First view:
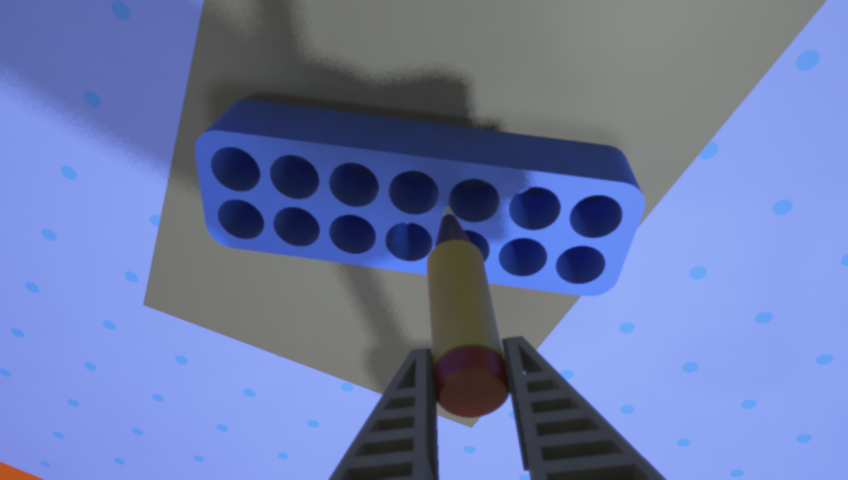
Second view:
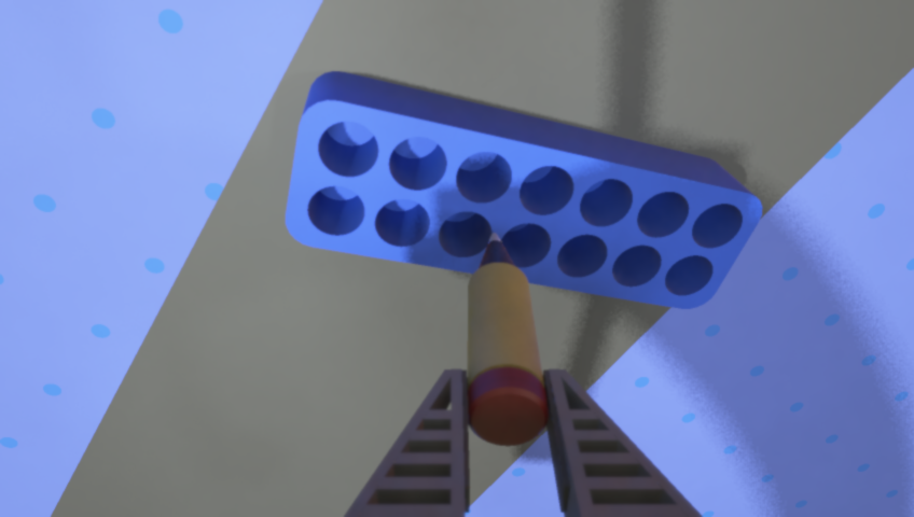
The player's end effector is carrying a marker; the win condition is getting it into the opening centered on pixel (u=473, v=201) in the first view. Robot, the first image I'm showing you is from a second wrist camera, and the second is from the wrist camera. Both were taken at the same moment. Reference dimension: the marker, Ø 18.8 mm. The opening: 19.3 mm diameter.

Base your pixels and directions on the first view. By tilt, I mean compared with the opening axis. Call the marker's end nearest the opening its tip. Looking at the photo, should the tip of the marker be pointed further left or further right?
It should be pointed further right.
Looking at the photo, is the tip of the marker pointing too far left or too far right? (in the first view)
It's pointing too far left.
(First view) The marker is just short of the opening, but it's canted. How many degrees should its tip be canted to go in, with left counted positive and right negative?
-8°
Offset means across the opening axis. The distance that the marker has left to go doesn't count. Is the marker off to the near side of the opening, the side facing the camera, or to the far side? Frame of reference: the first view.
far
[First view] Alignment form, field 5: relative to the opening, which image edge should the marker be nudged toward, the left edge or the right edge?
Right edge
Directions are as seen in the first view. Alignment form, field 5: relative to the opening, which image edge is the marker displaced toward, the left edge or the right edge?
Left edge
